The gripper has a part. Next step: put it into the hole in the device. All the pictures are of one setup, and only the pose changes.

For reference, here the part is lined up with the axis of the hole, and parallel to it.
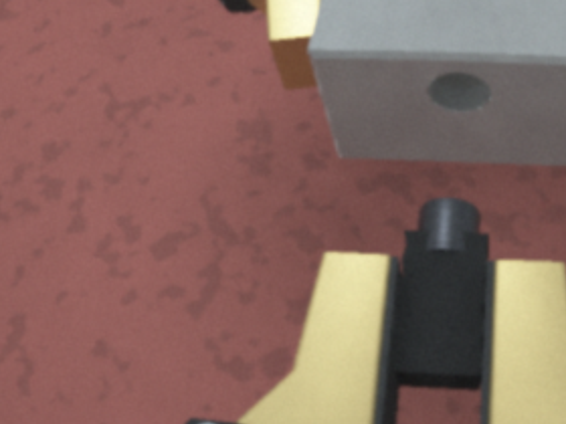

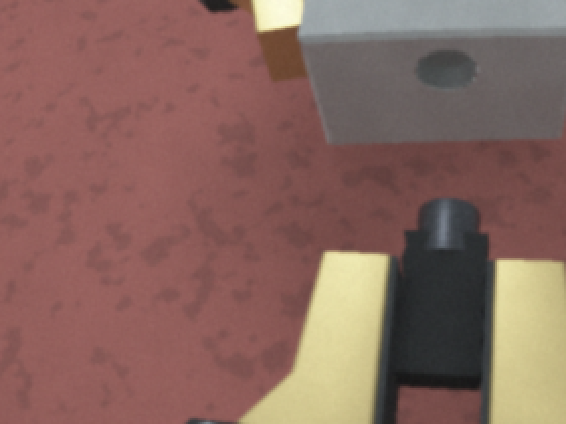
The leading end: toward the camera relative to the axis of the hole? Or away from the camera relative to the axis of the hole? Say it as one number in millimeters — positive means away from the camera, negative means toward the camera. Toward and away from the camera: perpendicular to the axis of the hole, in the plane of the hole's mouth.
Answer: -0.4
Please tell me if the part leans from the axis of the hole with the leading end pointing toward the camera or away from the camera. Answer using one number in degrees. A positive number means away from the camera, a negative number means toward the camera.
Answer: -1
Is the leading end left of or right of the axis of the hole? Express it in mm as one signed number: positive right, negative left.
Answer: 0.3
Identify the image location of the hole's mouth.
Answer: [446, 70]

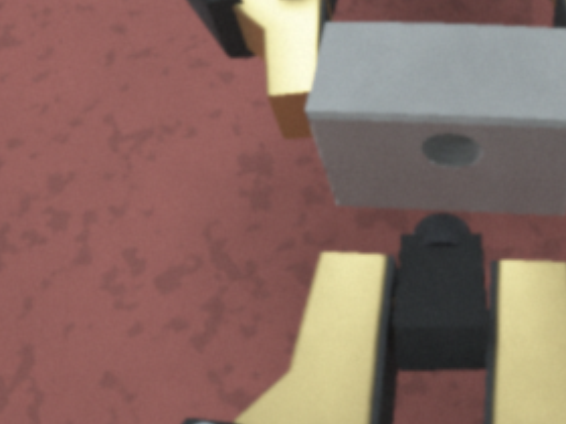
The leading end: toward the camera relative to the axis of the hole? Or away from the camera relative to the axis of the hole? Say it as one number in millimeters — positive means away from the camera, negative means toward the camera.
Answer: -3.6
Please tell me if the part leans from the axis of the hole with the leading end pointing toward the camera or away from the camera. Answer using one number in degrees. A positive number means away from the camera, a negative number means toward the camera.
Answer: 30
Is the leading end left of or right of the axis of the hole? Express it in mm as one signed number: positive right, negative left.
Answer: -0.4
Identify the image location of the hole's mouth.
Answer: [451, 151]

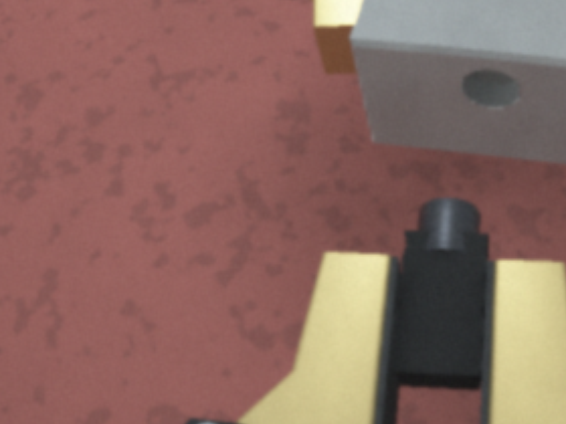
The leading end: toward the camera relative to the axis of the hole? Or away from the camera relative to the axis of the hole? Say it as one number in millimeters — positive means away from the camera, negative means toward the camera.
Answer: -4.4
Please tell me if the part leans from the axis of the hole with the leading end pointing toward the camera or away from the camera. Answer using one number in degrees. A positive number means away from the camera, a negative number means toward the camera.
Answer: 1
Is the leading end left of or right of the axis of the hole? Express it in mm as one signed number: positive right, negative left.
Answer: -3.2
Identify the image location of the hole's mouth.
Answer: [490, 89]
